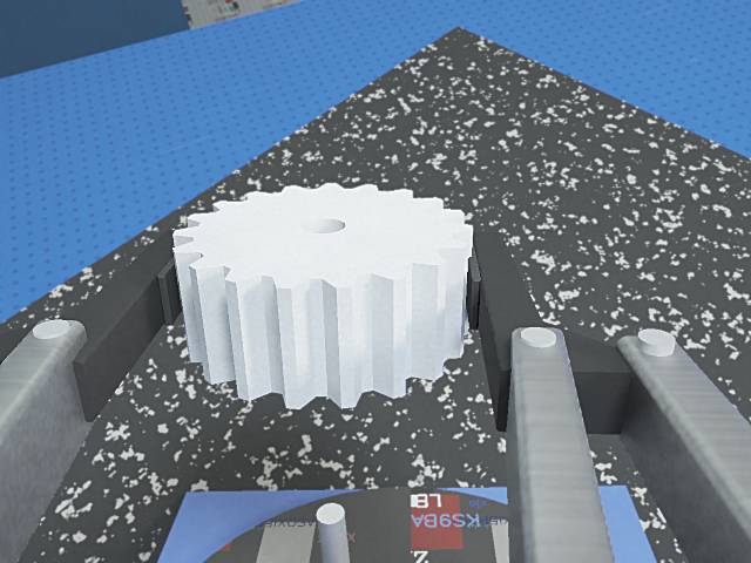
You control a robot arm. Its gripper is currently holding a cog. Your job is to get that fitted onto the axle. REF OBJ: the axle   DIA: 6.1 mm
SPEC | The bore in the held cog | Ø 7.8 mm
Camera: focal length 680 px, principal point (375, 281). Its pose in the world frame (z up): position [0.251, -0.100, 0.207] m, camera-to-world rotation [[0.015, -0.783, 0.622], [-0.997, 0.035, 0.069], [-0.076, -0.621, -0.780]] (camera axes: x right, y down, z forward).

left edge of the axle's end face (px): (316, 515)
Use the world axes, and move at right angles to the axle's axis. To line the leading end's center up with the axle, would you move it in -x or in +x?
-x
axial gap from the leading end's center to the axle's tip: 45.5 mm
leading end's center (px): (328, 328)
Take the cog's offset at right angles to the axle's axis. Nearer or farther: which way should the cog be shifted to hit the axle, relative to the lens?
Nearer
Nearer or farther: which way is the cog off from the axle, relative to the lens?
Farther
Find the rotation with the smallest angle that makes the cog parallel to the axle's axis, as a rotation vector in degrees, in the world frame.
[-2, -1, 1]
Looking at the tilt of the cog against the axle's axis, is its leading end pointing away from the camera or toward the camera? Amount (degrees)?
toward, 0.6 degrees
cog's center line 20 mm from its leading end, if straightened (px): (318, 232)
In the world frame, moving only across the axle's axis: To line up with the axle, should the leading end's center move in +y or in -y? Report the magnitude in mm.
+y, 3.7 mm
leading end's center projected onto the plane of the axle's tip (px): (347, 506)
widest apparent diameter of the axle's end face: 28 px
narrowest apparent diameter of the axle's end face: 20 px
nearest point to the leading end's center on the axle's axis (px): (308, 334)
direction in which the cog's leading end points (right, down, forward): [0.01, 0.91, 0.42]
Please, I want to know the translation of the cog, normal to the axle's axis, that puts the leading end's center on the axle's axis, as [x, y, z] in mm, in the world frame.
[-1.7, 3.7, 0.8]
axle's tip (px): (330, 513)
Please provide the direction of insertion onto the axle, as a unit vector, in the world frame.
[-0.43, 0.00, -0.90]
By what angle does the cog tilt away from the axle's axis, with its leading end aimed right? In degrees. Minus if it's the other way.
-2.9
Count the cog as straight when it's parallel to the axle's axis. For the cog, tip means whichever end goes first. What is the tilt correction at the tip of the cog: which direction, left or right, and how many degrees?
Right, 2.9°
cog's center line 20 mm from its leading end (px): (324, 231)
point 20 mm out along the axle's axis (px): (321, 440)
